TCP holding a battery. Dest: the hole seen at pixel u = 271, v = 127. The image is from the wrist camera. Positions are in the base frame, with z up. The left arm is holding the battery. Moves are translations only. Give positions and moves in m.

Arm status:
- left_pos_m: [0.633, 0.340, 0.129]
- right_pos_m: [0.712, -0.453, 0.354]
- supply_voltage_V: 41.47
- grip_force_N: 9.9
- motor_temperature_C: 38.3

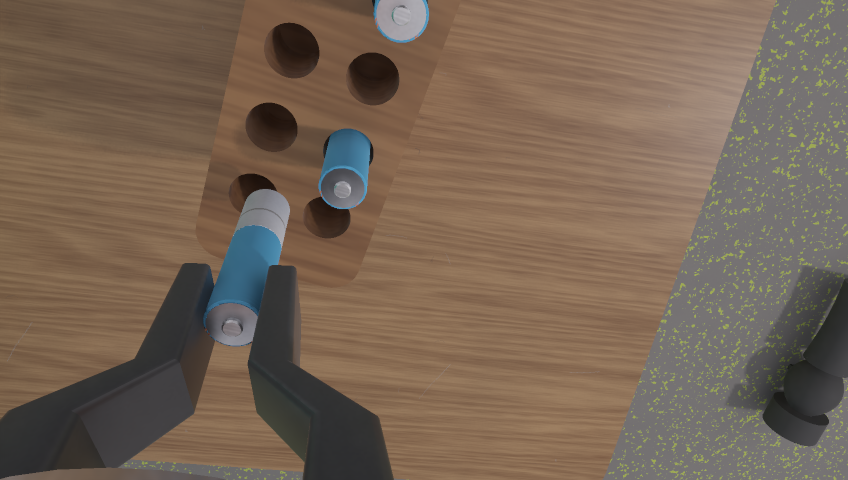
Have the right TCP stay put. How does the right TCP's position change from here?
[0.000, 0.000, 0.000]

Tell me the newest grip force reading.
9.9 N
